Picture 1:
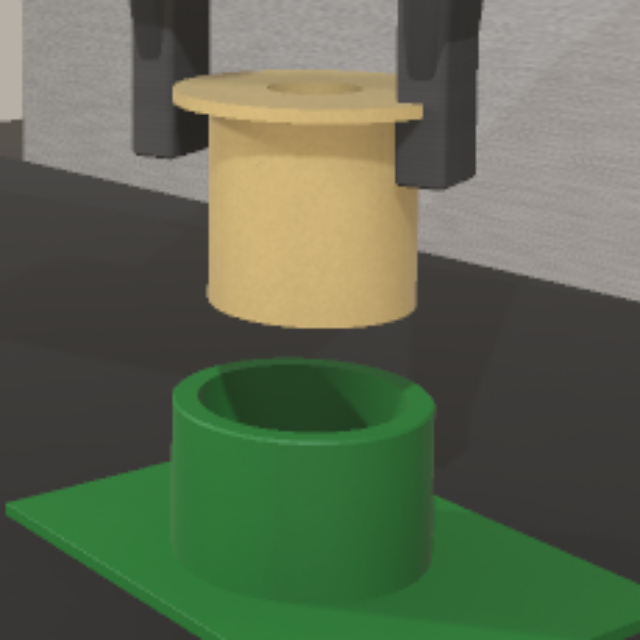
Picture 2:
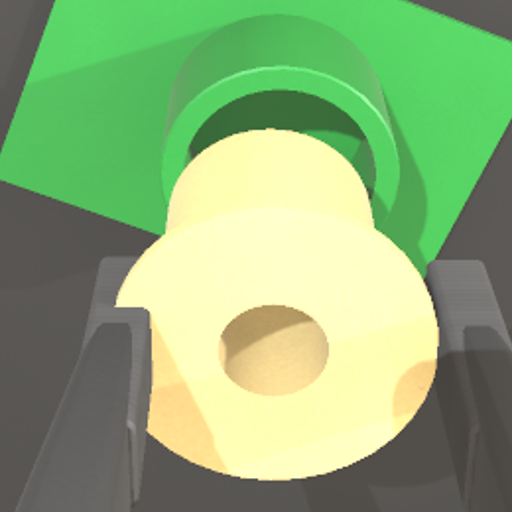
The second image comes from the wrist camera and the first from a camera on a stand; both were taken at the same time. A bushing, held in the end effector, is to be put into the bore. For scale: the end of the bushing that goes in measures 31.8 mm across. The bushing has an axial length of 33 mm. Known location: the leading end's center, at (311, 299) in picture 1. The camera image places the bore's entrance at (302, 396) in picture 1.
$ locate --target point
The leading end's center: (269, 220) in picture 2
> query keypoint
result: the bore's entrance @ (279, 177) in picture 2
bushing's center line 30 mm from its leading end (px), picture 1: (314, 107)
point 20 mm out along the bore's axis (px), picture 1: (303, 272)
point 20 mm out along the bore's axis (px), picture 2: (282, 239)
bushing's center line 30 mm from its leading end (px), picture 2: (272, 337)
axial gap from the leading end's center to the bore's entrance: 16 mm
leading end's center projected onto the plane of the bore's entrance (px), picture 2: (267, 170)
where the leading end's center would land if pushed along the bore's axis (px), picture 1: (309, 401)

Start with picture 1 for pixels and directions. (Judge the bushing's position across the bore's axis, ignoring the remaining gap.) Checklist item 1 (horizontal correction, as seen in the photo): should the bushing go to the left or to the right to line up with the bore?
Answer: Left

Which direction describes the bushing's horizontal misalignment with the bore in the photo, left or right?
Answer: Right

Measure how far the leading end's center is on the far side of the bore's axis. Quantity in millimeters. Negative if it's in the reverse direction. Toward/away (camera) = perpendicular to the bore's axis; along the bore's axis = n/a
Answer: -2

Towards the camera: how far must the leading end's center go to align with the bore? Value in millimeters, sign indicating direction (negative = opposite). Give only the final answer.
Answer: -2

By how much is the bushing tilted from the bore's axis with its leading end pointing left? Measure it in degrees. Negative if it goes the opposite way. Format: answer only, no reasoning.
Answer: 0

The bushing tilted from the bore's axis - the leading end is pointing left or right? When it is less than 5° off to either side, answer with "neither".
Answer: neither

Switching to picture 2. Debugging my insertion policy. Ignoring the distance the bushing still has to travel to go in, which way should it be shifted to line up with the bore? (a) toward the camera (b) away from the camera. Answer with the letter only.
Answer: b
